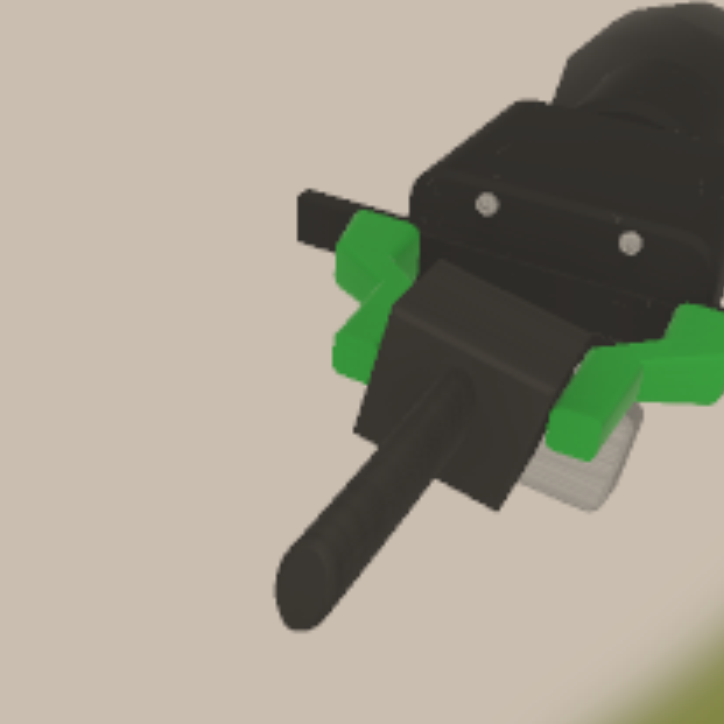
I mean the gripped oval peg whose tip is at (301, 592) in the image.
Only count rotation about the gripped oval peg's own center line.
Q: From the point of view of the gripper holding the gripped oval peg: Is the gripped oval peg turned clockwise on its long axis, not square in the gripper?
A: no
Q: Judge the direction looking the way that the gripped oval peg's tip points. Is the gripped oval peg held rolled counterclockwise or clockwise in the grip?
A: counterclockwise
